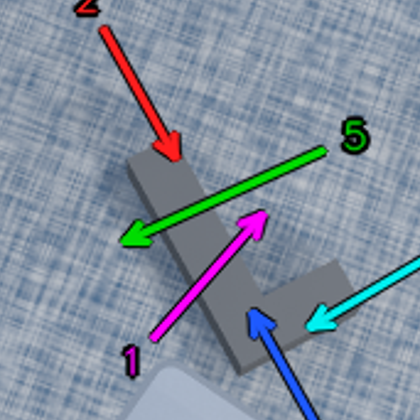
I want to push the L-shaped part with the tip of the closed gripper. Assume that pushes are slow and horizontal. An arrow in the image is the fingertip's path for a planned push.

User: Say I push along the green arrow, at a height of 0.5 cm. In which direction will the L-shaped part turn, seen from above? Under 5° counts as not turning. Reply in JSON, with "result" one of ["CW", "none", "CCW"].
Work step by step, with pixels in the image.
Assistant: The push goes from (322, 150) to (125, 241).
In the image, it goes mostly left.
The center of mass is at (232, 269).
The push's line passes above the center of mass.
Pushing left, above the center of mass, turns it counterclockwise.
Answer: {"result": "CCW"}
